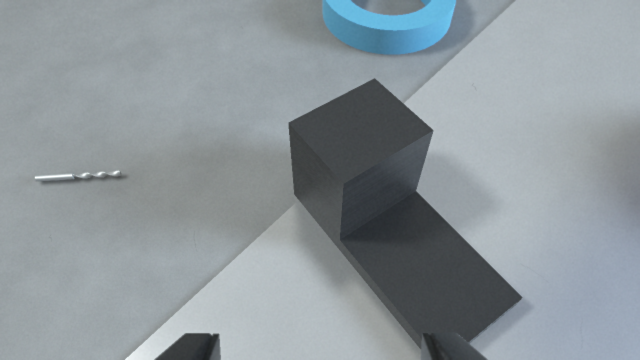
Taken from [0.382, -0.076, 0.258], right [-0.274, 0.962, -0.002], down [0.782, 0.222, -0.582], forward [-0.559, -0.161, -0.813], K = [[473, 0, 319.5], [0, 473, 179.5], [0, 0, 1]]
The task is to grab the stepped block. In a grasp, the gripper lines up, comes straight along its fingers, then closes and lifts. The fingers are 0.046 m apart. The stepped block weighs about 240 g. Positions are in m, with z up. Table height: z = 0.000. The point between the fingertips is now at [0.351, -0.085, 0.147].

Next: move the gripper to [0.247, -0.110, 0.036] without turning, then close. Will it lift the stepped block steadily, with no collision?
No

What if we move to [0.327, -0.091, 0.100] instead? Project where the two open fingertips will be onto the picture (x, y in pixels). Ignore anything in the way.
[257, 313] and [392, 313]

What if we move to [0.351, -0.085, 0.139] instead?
[226, 355] and [415, 355]

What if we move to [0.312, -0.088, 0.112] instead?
[275, 260] and [411, 260]
